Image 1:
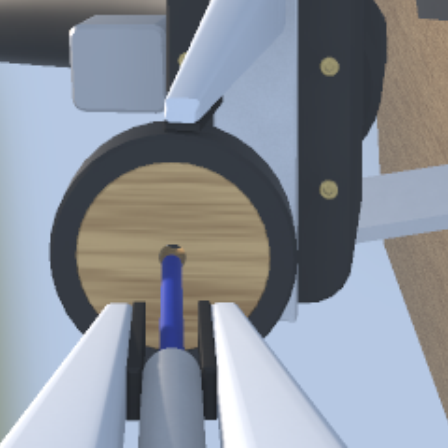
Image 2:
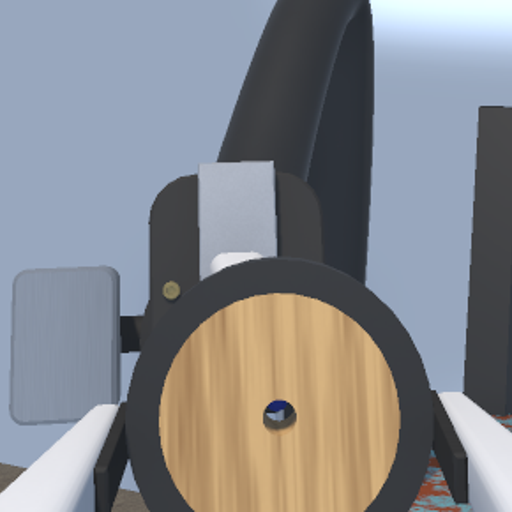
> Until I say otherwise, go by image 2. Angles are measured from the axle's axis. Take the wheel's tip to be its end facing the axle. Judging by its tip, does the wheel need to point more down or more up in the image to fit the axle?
down
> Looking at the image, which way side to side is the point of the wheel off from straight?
Right
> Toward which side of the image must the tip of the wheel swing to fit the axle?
Left
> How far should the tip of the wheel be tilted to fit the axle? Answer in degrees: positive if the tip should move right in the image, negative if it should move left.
-4°
